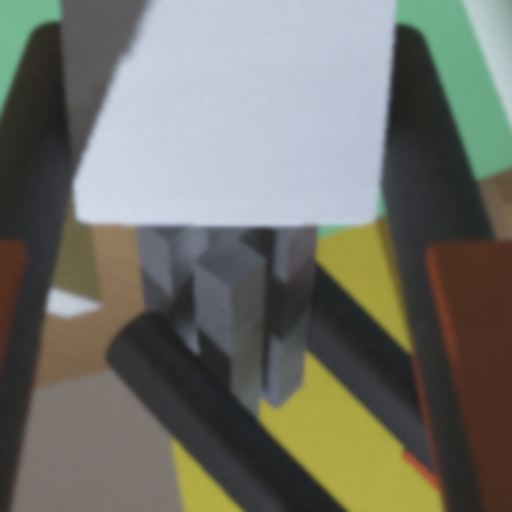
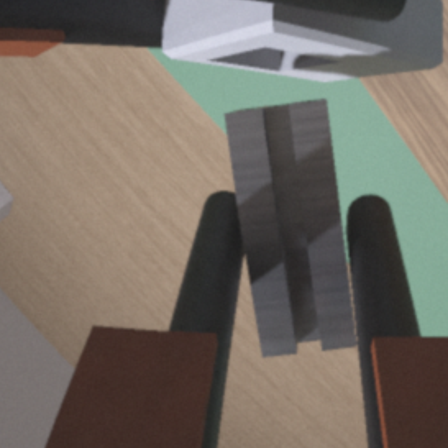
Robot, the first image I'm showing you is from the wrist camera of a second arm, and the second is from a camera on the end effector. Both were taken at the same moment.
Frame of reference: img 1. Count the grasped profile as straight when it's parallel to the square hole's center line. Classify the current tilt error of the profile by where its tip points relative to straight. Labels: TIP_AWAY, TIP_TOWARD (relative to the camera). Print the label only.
TIP_TOWARD

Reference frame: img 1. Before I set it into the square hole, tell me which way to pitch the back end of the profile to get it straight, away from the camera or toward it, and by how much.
Toward the camera by 12°

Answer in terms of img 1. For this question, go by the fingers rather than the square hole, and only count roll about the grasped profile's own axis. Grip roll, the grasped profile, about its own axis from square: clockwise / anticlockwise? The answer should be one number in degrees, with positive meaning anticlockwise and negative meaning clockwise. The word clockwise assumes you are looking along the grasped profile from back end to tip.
1

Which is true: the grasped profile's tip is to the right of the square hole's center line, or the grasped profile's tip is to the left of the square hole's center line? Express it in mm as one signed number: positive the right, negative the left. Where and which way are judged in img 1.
3.8

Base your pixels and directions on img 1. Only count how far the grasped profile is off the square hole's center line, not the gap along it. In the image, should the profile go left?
Yes

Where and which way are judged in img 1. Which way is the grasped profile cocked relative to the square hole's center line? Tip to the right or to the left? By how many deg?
0°

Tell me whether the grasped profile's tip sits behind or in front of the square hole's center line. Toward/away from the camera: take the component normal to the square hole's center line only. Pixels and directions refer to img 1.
in front

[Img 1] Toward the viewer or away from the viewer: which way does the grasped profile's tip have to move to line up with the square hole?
away
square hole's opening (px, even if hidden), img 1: (201, 153)
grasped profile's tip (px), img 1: (227, 214)
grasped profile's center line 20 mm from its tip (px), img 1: (228, 293)
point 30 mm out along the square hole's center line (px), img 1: (203, 305)
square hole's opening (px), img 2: (273, 60)
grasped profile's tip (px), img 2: (278, 105)
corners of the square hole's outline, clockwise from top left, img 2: (206, 60), (265, 46), (342, 61), (279, 71)
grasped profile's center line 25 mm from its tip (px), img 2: (293, 221)
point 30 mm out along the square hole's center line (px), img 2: (269, 199)
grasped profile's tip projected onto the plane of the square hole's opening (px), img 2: (279, 57)
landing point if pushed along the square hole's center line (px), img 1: (227, 159)
